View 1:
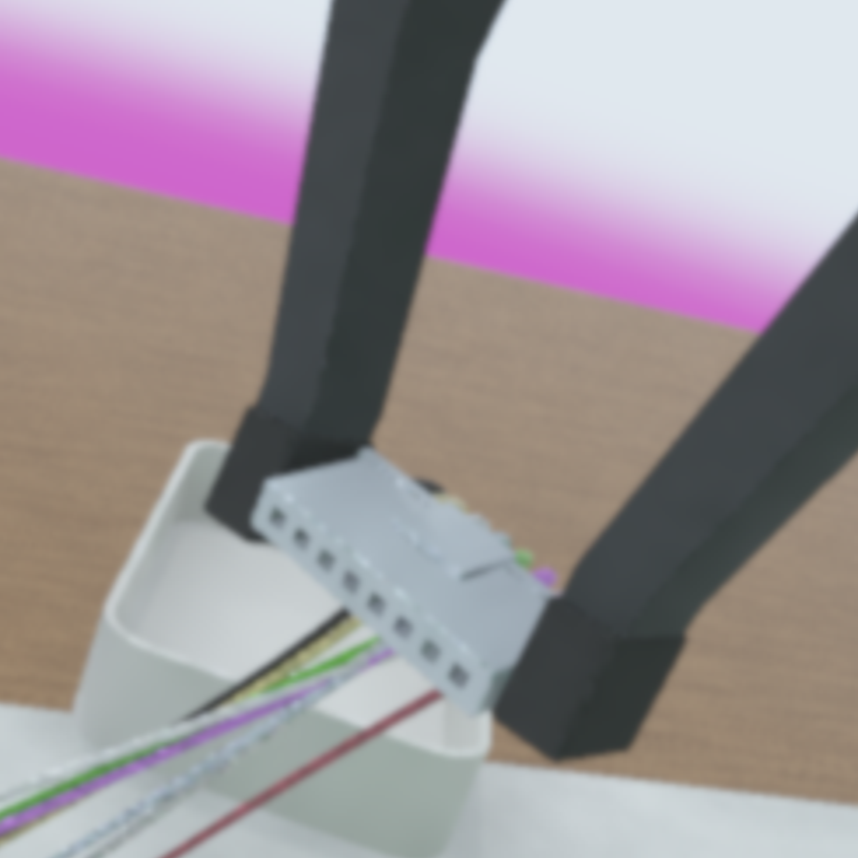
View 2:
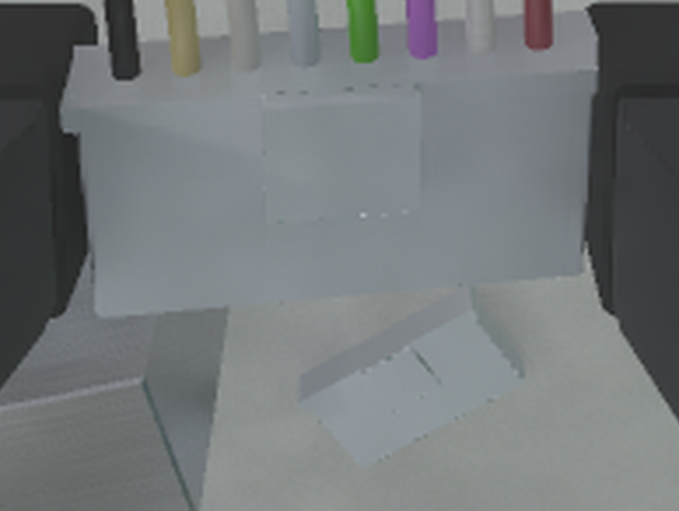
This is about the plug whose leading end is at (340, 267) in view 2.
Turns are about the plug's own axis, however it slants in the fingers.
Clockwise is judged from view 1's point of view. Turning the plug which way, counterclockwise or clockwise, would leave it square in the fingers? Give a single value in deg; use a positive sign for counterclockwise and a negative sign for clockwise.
7

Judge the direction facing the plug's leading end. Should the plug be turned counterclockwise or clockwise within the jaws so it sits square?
counterclockwise
